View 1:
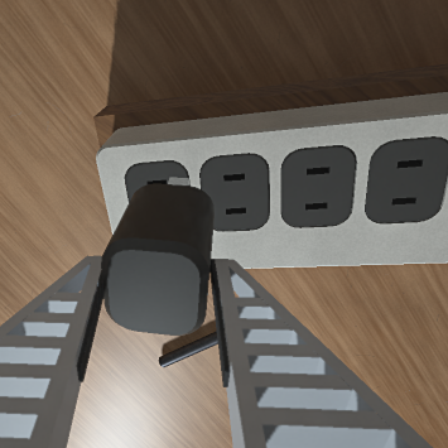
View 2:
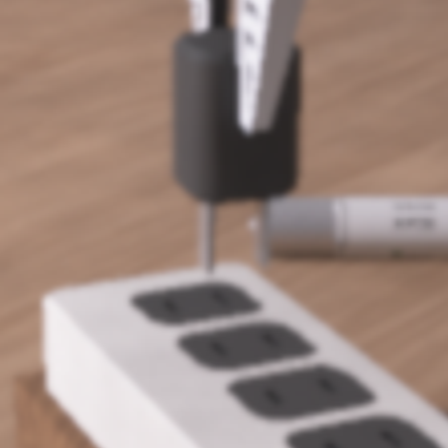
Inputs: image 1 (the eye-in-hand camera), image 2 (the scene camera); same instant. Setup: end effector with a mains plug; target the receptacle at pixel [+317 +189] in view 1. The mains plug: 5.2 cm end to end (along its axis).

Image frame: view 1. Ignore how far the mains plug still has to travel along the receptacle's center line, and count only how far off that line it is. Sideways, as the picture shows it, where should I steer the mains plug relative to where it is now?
Further right
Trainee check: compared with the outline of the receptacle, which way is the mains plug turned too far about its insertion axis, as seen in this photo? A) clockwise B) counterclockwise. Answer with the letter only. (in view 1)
A
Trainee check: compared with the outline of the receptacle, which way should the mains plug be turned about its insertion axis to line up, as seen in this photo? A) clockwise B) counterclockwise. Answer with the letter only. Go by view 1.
B
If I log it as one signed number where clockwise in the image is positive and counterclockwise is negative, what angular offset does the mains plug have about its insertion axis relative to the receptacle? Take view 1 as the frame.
8°
